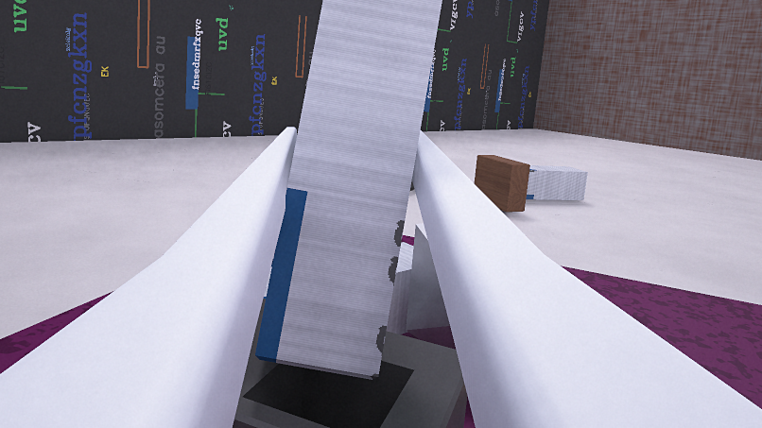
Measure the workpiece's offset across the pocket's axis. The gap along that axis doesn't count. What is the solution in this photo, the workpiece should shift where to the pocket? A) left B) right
B
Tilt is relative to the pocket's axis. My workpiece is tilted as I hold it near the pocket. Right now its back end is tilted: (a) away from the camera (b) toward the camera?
a
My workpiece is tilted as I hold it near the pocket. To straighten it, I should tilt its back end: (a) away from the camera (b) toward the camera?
b
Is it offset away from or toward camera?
Away
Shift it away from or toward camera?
Toward
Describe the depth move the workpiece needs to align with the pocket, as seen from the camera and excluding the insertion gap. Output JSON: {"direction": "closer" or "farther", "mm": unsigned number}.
{"direction": "closer", "mm": 3.5}
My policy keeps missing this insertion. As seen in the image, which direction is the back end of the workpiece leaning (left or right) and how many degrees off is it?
Right, 6.1 degrees
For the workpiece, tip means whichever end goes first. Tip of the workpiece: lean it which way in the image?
Right
